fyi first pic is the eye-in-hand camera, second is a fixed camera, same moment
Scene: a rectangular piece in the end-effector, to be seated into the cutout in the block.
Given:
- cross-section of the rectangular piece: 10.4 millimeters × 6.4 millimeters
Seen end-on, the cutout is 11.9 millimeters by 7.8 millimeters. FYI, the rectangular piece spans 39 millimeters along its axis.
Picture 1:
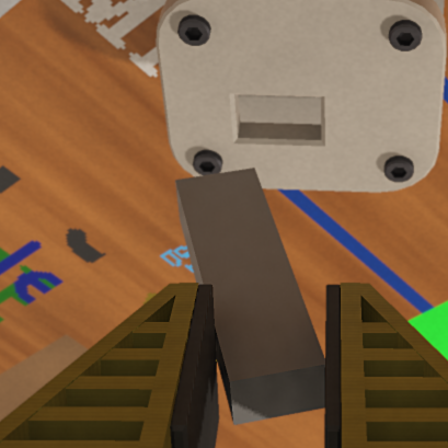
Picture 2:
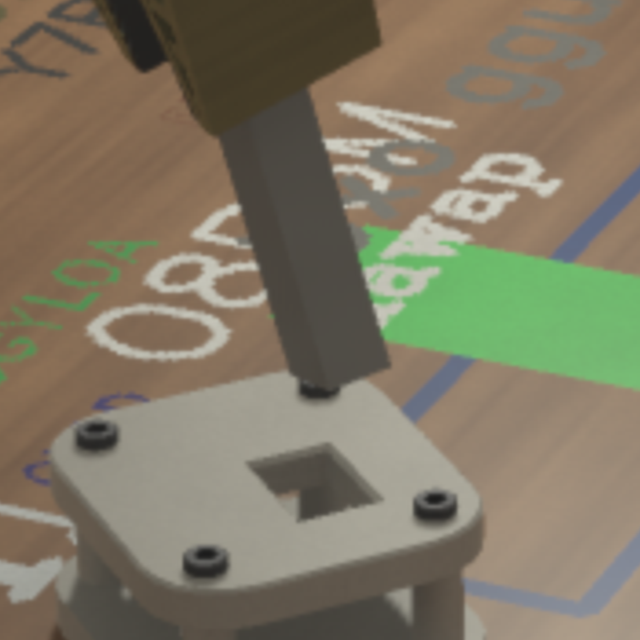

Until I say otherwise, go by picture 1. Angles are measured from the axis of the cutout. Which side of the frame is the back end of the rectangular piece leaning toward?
Right
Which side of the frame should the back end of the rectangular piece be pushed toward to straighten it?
Left
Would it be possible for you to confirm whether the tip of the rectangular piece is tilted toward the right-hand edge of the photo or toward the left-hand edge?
It is tilted toward the left-hand edge.
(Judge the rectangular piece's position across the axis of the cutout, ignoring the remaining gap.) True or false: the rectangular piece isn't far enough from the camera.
False
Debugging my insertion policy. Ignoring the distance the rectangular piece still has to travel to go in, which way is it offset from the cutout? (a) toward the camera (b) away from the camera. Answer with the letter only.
b
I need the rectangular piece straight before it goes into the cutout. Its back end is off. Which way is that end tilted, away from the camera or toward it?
Toward the camera.
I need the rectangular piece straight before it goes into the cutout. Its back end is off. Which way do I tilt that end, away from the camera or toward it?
Away from the camera.
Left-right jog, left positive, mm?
-6.7 mm
